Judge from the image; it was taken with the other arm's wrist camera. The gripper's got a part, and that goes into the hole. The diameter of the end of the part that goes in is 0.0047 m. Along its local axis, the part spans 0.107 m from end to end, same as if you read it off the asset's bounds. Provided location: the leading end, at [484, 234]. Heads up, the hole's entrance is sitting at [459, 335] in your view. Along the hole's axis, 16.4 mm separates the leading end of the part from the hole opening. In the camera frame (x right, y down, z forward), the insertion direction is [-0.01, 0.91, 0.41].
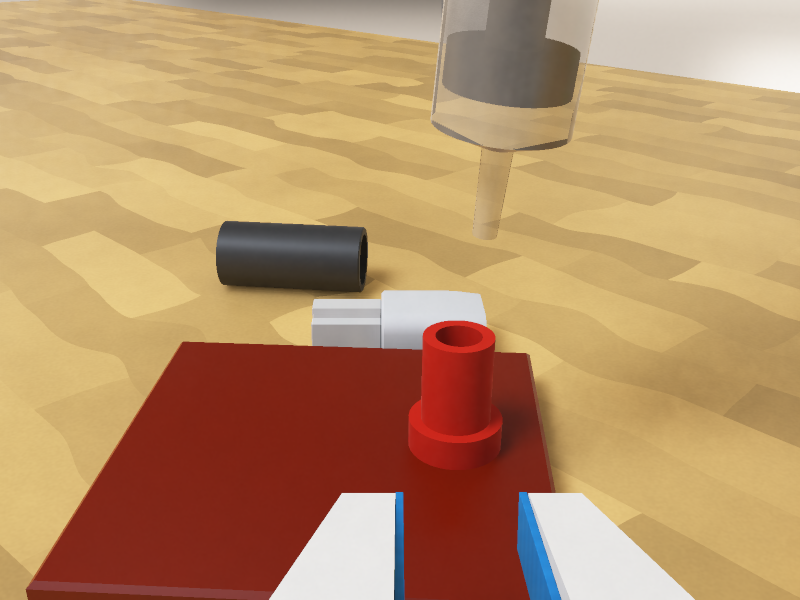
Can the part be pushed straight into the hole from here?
No. Swing the part's top 5 degrees left and 4 degrees to the far side, pivoting on its leading end. Shift the part 3.1 mm left and 1.9 mm to the near side. Then push it straight in.

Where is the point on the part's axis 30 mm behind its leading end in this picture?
[515, 32]

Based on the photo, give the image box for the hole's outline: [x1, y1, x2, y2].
[435, 325, 482, 346]

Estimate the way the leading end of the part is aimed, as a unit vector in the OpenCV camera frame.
[-0.09, 0.87, 0.48]

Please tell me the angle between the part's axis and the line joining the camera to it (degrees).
66 degrees

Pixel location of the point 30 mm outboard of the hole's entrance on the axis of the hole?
[467, 148]

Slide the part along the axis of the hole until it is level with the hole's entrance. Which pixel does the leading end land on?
[479, 331]

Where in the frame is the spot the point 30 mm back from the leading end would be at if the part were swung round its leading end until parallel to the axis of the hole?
[496, 28]
